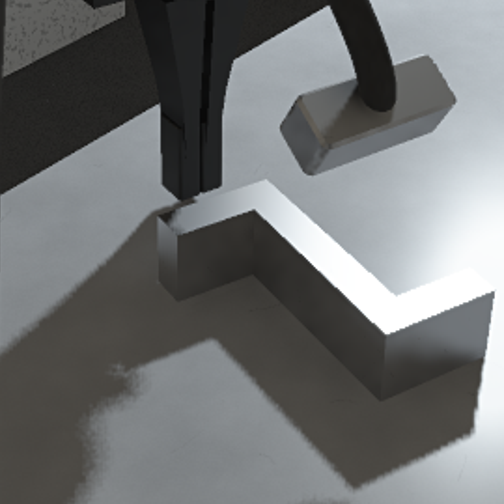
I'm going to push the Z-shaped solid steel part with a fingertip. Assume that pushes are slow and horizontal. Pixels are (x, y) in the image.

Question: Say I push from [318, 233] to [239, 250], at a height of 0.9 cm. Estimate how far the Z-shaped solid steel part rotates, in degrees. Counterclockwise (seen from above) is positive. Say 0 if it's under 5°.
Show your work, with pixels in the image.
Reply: In the image, it goes mostly left.
The center of mass is at [320, 285]. Projected to the push's height, it's at [319, 299].
The push's line passes above the center of mass.
Pushing left, above the center of mass, turns it counterclockwise.
Answer: 23
